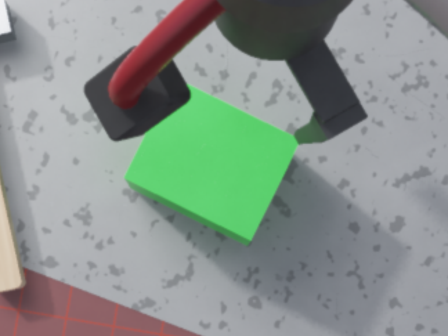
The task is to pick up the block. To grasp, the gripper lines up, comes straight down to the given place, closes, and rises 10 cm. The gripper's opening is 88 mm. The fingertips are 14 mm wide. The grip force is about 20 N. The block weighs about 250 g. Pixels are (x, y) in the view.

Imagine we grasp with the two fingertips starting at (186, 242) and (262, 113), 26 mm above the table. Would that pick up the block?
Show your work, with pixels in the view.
Way in: clear.
The fingers overlap it by 30 mm from their tips.
Width at the pads: 63 mm
Once gripped, the pads press on it head-on.
Weight: about 250 g
Center of mass: (212, 165), 10 mm horizontally from the middle of where it's gripped
The pads can hold that.
Answer: Yes
